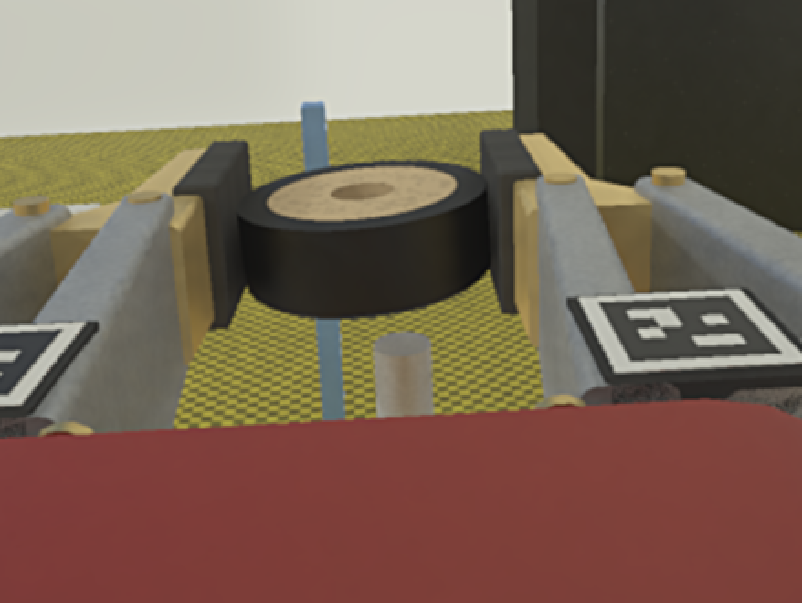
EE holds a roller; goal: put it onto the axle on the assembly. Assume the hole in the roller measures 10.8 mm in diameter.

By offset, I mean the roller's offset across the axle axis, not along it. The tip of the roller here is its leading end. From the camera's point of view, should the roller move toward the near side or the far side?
Toward the near side.
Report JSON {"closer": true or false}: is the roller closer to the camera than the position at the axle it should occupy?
{"closer": false}
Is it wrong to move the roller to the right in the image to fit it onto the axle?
No
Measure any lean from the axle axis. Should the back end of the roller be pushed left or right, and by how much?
Right, 2.7°
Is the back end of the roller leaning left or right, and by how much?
Left, 2.7°
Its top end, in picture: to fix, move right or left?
right
